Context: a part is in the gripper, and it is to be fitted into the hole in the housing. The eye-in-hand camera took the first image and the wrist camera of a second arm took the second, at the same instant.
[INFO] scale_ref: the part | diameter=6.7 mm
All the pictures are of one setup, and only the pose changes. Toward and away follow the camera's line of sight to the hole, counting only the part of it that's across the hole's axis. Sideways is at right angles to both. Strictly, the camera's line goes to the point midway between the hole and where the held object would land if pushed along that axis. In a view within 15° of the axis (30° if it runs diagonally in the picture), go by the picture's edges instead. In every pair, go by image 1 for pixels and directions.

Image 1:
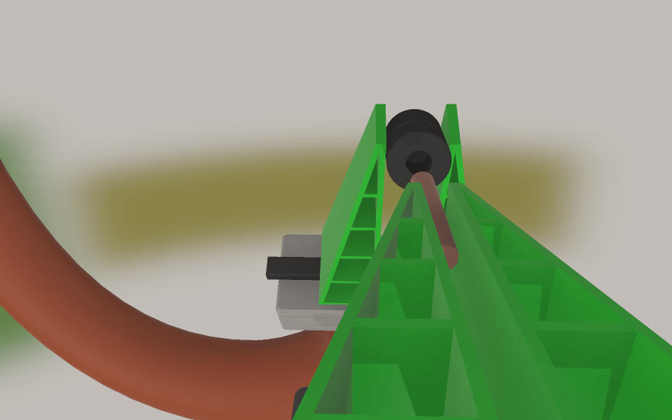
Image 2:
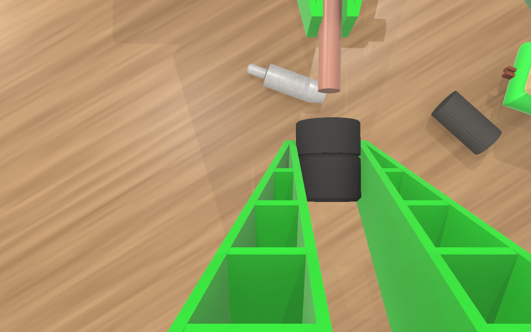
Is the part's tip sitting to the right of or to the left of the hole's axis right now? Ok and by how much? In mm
0.5 mm left
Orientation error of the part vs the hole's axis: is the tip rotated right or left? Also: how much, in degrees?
1° left

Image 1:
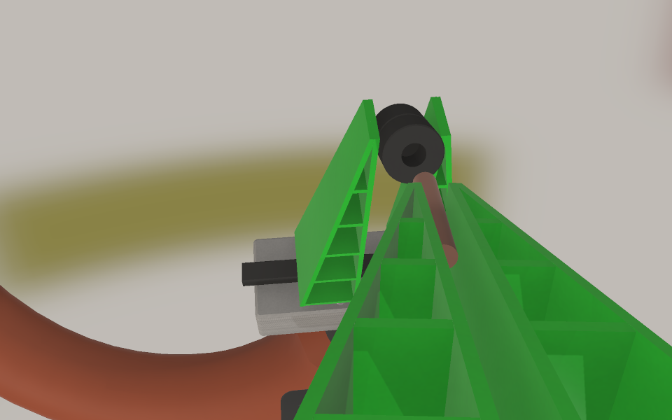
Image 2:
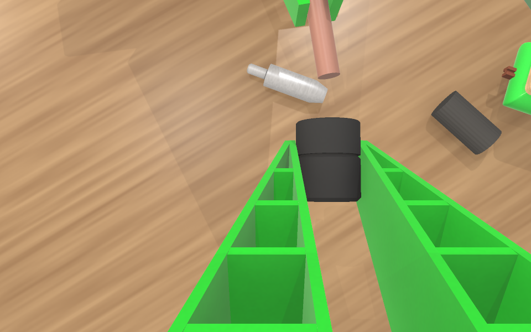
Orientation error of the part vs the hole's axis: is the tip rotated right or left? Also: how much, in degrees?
9° right

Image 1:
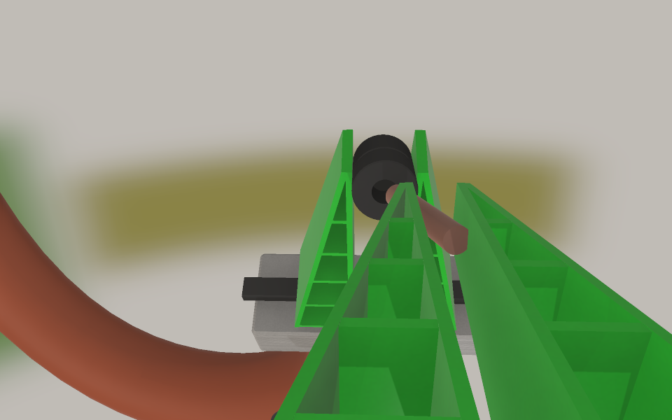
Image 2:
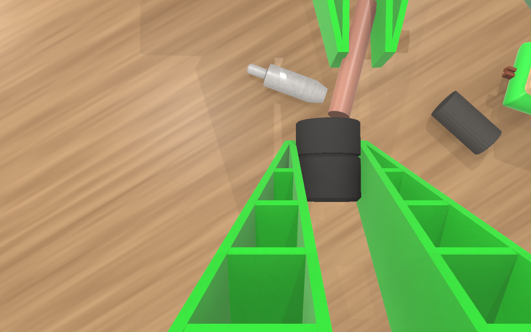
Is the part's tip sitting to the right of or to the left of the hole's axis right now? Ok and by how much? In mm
3.3 mm right
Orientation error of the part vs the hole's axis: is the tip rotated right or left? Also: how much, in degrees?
17° left

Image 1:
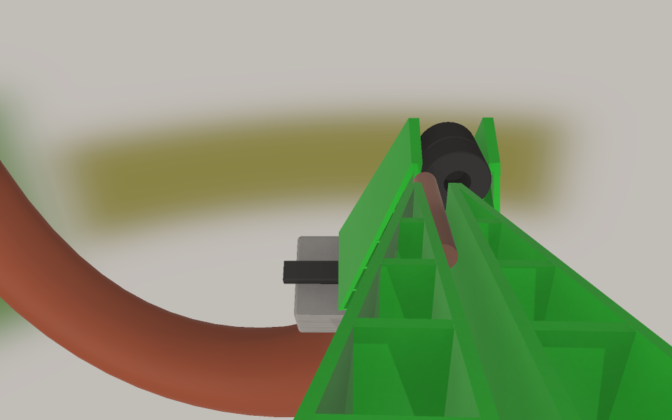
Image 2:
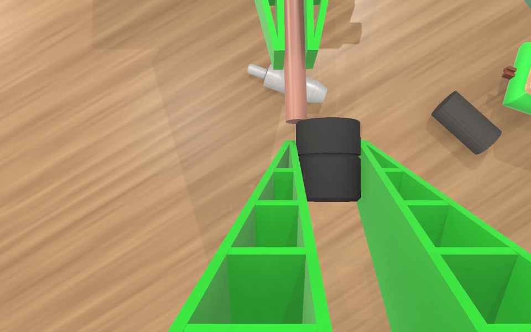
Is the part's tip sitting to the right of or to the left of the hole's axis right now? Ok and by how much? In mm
8.8 mm left
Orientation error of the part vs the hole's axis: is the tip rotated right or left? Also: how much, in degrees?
0°
